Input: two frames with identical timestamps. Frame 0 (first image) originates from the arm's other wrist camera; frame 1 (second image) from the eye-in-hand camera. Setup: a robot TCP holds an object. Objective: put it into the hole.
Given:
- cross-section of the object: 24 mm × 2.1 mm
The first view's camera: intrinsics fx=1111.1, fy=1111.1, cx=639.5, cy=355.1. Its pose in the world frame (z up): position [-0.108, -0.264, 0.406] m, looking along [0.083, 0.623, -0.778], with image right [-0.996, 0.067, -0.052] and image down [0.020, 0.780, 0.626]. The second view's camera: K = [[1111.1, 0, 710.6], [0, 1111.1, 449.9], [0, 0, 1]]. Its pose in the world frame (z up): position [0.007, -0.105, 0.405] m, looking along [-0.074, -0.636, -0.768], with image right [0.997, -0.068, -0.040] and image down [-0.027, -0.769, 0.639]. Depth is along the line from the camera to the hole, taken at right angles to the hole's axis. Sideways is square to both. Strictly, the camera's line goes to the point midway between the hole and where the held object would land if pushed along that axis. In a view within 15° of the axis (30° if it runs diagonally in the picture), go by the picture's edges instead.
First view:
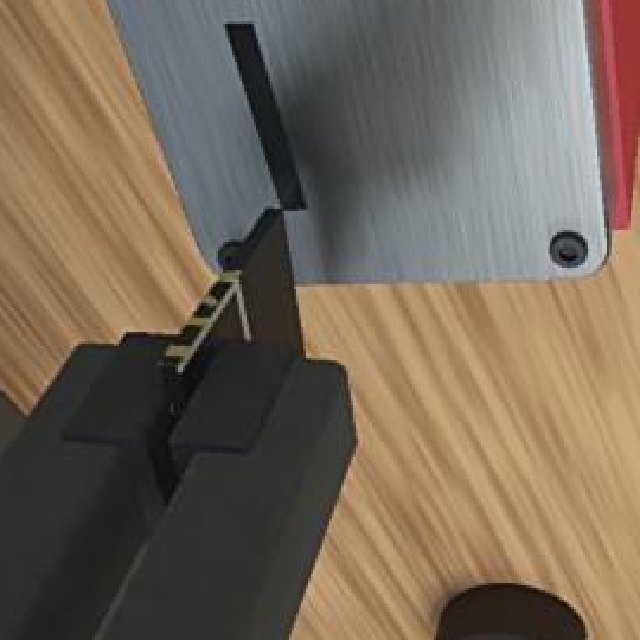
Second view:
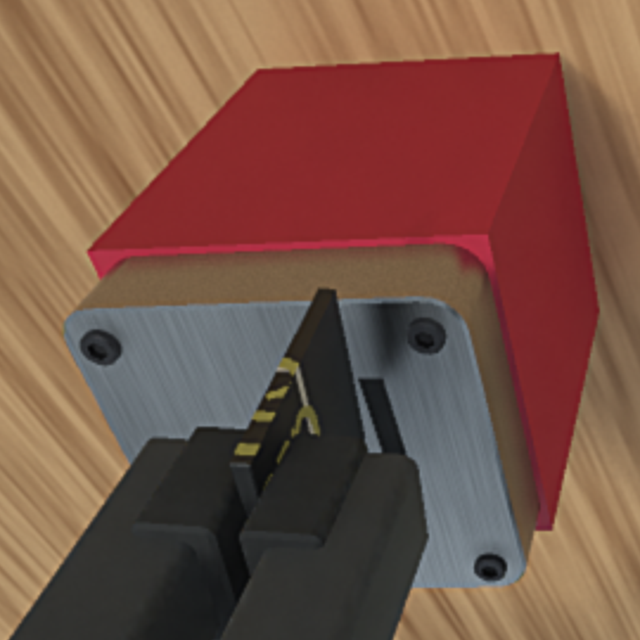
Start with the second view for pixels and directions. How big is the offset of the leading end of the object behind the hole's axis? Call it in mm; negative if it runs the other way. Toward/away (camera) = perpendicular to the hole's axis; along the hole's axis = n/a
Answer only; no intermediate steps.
-17.1
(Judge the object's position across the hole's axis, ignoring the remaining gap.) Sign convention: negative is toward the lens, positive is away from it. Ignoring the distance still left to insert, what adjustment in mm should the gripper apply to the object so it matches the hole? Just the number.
17.1
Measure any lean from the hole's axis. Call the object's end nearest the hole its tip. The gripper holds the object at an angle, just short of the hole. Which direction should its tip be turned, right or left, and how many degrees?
Right, 2.0 degrees
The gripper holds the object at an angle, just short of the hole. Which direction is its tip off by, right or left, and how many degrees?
Left, 2.0 degrees
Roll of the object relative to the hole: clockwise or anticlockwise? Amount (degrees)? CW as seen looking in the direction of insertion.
Clockwise, 7.0 deg
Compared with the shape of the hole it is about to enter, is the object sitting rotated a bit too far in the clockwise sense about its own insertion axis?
Yes
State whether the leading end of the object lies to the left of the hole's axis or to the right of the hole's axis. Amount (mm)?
Left, 10.3 mm
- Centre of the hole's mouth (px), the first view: [268, 121]
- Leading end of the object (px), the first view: [288, 288]
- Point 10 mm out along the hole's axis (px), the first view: [241, 161]
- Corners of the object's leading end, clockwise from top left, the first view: [266, 206], [283, 208], [307, 361], [292, 360]
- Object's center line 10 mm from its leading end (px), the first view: [261, 333]
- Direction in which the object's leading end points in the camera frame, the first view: [0.07, -0.60, 0.80]
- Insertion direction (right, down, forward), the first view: [0.05, -0.63, 0.78]
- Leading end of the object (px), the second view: [343, 366]
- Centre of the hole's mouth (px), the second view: [393, 449]
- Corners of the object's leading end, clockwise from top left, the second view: [318, 287], [336, 288], [366, 437], [350, 436]
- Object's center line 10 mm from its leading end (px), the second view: [322, 416]
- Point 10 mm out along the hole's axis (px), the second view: [374, 495]
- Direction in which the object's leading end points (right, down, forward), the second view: [0.02, -0.66, 0.75]
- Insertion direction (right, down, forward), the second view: [0.04, -0.64, 0.77]
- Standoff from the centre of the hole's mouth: 7.4 mm
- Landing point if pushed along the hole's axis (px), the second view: [360, 334]
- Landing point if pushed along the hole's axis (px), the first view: [304, 256]
